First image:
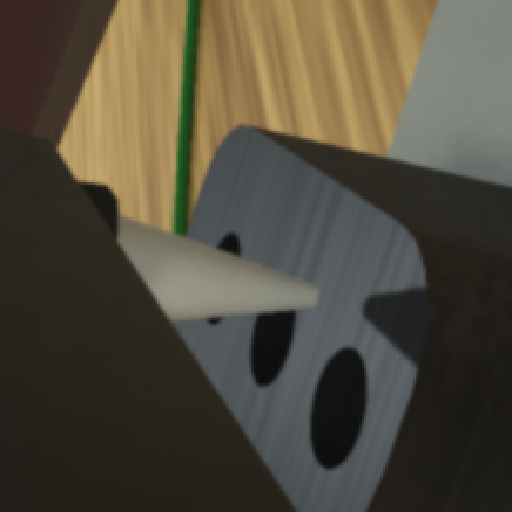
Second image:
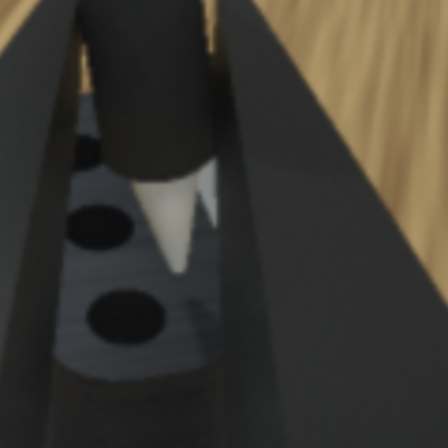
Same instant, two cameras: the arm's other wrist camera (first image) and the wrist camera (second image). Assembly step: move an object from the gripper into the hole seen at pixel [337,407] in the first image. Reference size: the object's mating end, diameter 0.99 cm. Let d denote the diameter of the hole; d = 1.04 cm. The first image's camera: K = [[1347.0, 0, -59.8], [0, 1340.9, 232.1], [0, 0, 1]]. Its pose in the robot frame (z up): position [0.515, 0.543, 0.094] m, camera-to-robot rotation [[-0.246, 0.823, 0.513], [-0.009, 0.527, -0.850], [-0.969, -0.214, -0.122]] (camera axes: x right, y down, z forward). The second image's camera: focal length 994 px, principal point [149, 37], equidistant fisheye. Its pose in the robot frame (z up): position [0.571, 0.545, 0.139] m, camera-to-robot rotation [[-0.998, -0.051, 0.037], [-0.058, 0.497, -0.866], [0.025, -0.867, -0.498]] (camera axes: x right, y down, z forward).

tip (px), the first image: [314, 296]
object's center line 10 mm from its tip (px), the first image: [197, 281]
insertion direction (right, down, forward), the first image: [0.97, 0.21, 0.12]
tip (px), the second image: [178, 268]
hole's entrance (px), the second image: [126, 316]
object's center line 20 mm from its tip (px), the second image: [159, 139]
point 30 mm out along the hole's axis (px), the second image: [129, 127]
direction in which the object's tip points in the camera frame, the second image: [0.13, 0.90, 0.41]
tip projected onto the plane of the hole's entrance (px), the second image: [177, 285]
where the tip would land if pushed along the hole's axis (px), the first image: [348, 303]
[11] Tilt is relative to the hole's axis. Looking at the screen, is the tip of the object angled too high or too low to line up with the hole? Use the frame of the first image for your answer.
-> Too high
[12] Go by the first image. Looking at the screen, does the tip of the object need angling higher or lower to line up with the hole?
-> Lower
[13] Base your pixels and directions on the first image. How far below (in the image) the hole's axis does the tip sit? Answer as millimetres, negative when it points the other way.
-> -8.8
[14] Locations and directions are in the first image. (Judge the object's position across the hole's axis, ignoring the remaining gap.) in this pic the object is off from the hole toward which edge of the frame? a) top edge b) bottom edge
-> a
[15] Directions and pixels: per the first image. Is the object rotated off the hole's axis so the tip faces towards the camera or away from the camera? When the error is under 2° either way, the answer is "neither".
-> towards
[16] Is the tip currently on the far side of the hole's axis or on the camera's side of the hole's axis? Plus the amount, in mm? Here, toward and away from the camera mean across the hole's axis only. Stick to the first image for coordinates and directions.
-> far side, 2.0 mm
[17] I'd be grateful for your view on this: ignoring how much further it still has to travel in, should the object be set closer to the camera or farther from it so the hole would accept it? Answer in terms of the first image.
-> closer
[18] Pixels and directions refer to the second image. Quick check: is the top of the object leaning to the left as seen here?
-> Yes.
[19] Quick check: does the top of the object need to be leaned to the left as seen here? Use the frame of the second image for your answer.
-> No.
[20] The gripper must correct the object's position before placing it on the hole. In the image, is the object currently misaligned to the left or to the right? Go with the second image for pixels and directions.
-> To the right
